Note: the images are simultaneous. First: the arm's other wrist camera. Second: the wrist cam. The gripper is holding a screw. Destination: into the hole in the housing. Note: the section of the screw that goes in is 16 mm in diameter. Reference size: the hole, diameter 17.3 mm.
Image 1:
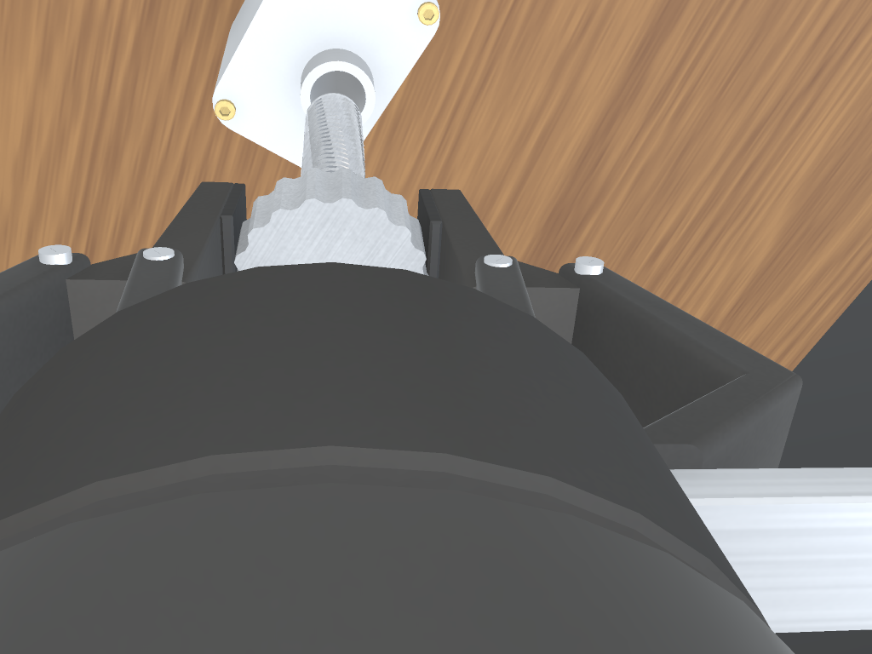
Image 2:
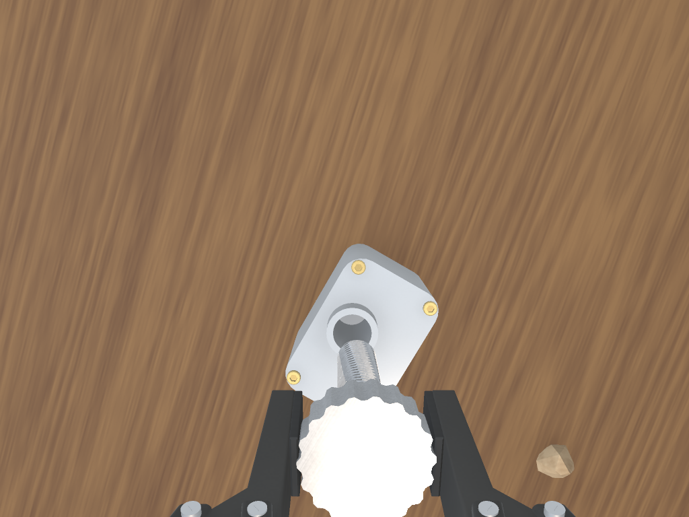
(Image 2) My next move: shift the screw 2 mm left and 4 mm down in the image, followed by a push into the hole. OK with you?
No. That move goes the wrong way. Swing the screw's rear end 2° up in the image, pivoting on its tip. Shift the screw 2 mm left and 4 mm up in the image. Then guide it straight in.
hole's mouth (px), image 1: (338, 98)
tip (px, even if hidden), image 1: (334, 118)
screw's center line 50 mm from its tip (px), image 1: (333, 199)
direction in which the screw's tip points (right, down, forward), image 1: [-0.09, -0.59, 0.80]
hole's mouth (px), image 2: (352, 333)
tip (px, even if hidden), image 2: (356, 357)
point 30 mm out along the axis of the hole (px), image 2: (352, 352)
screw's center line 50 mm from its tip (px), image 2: (361, 407)
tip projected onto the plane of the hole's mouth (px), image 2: (355, 341)
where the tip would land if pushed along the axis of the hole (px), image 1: (332, 85)
